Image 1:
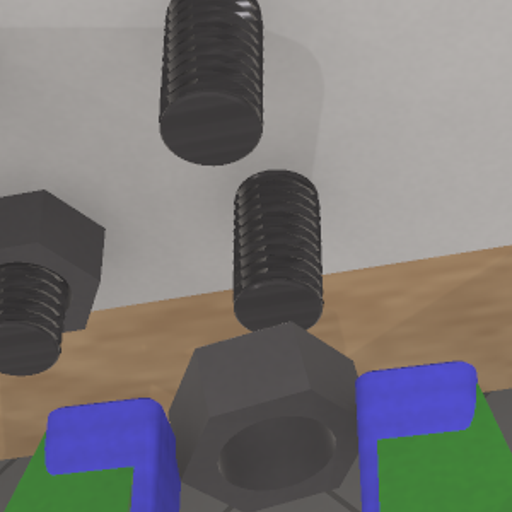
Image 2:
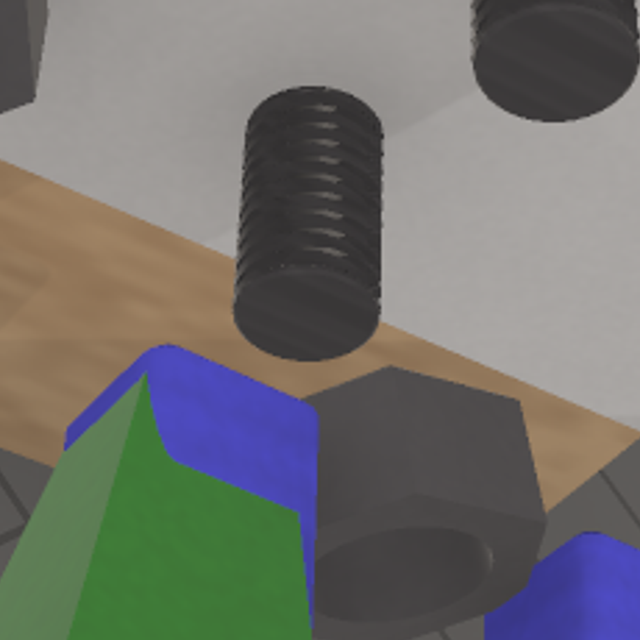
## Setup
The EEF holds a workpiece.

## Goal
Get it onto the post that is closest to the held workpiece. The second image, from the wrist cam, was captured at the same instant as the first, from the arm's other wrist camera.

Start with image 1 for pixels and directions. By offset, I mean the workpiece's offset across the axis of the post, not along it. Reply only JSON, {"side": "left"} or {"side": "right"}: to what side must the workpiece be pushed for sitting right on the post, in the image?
{"side": "right"}

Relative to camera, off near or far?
Near

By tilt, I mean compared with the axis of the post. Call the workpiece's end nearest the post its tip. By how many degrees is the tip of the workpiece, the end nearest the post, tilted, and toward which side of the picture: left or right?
10.8° to the left

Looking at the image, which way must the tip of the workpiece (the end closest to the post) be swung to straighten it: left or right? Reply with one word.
right

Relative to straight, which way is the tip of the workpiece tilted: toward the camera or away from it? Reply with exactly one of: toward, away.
away

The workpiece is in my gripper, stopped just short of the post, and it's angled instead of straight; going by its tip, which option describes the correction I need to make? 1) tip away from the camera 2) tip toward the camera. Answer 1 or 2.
2

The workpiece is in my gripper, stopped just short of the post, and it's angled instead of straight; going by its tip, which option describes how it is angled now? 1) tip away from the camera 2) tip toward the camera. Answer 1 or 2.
1
